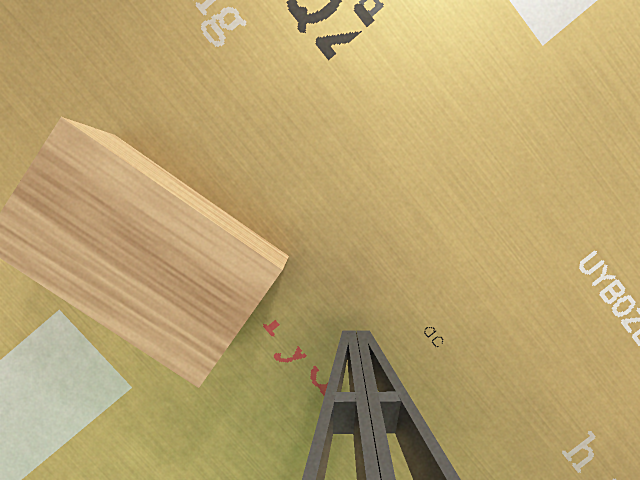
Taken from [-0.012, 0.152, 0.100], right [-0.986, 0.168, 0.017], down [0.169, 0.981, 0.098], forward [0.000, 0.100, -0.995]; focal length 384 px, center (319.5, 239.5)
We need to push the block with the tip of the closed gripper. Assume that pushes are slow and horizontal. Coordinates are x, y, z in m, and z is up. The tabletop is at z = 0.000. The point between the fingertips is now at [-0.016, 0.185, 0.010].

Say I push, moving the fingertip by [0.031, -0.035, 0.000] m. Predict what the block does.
It slides, and turns counterclockwise by about 20° (seen from above).

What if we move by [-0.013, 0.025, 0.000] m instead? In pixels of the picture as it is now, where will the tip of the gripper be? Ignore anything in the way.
[424, 425]

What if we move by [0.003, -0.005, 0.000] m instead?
[339, 319]

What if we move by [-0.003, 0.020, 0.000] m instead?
[380, 413]
